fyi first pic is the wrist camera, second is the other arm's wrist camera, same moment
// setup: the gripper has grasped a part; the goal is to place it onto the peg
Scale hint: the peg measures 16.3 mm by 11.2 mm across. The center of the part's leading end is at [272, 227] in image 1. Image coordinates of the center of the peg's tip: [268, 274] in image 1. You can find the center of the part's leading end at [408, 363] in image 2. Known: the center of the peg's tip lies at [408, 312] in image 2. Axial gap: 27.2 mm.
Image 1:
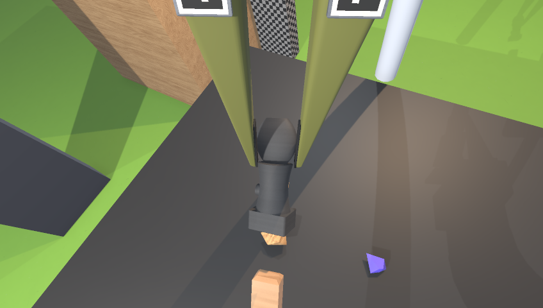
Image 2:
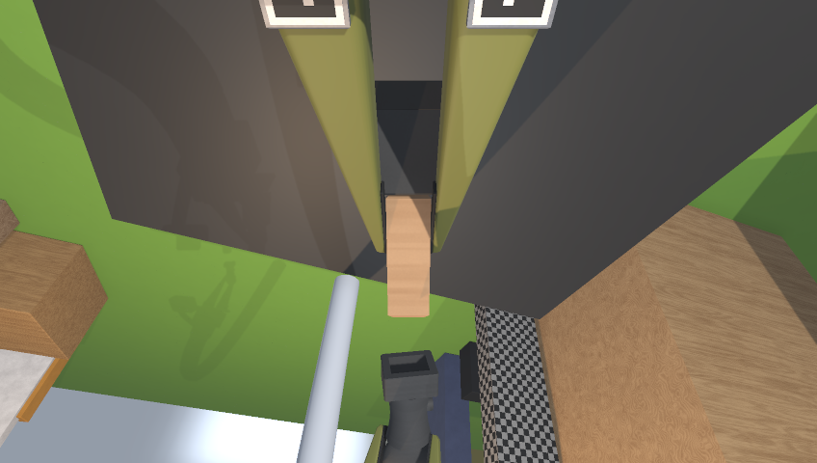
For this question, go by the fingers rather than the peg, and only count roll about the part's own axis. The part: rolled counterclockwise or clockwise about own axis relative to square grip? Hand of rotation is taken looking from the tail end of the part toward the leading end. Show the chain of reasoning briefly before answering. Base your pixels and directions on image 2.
Across its leading end, its midline runs from [382, 366] to [434, 361]
Square in the fingers, that would run from [383, 359] to [434, 368]
So it's rolled about 24° clockwise
Answer: Clockwise
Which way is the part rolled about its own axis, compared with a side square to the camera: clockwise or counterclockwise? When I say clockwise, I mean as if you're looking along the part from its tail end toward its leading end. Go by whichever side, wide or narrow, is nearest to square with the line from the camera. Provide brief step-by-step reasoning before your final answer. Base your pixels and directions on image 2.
Across its leading end, its midline runs from [382, 366] to [434, 361]
Square to the camera, that would run from [382, 363] to [435, 363]
So it's rolled about 8° clockwise
Answer: Clockwise
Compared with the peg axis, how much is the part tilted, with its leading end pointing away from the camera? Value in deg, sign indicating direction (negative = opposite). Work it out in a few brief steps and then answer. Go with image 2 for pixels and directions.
Leading end at [408, 363]
50 mm back along its center line: [408, 453]
If it were straight, that would be at [408, 453]
The difference has a component of 0.0 px closer to the camera
At about 1.75 px/mm, that's 0.0 / 1.75 = 0.0 mm
Its tail end leans asin(0.0 / 50) = 0° that way
Answer: 0
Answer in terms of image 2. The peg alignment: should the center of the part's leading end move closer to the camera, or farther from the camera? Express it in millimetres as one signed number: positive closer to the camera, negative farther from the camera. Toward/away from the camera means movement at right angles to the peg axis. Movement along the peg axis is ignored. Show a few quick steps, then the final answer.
Image 2: leading end at [408, 363], peg at [408, 312]
Image 1: leading end at [272, 227], peg at [268, 274]
Let g be the gap along the axis, d the offset away from image 2's camera, and s the offset to the right in image 2
s ≈ 0.1 mm
In image 2 it looks 21.9 mm out along the axis: 0.88 g - 0.48 d = 21.9
In image 1 it looks 25.4 mm out along the axis: 0.86 g + 0.49 d + 0.14 s = 25.4
Solving: g = 27.2 mm, d = 4.2 mm
Answer: 4.2
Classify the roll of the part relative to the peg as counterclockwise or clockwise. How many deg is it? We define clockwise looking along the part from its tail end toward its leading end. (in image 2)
8 degrees clockwise
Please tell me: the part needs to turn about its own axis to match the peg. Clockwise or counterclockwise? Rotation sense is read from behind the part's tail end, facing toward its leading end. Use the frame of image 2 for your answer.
Counterclockwise
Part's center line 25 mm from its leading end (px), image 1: [273, 186]
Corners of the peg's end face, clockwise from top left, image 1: [260, 269], [279, 273], [276, 279], [256, 275]
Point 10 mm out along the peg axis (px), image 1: [269, 258]
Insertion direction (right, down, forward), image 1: [-0.04, 0.99, 0.10]
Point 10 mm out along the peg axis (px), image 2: [408, 334]
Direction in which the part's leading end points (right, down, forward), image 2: [0.00, -0.96, -0.29]
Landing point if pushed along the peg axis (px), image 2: [408, 308]
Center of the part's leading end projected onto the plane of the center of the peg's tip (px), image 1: [270, 270]
